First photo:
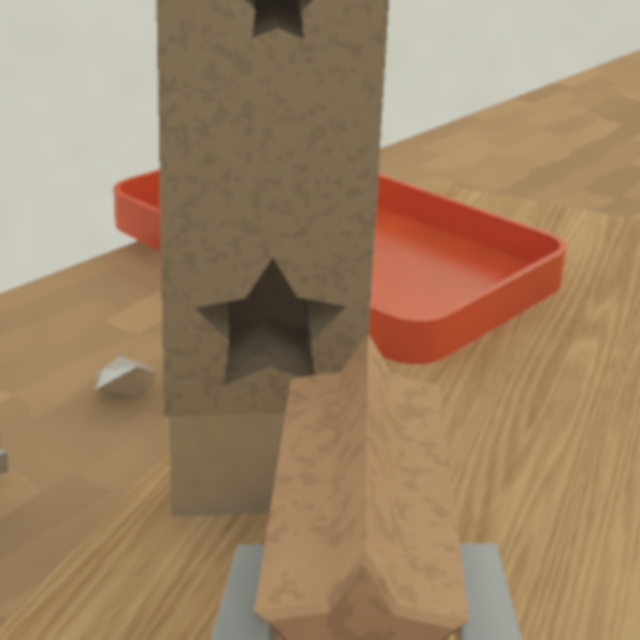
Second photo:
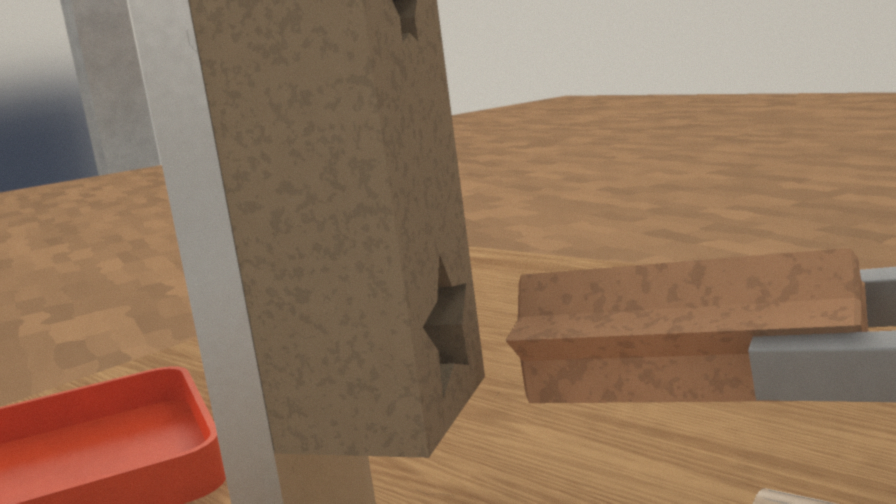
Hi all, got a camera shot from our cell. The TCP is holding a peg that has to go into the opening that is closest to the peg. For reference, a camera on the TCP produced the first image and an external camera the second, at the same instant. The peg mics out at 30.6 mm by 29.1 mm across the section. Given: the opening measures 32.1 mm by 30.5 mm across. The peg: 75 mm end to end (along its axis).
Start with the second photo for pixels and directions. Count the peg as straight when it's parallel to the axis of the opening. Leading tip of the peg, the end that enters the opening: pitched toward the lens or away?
Away
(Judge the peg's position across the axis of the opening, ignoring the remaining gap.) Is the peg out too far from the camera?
Yes
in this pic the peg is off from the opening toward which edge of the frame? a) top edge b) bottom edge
b
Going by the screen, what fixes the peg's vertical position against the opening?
Bring it higher
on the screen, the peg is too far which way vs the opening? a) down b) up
a
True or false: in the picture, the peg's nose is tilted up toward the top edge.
False
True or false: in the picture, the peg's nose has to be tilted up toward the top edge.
True
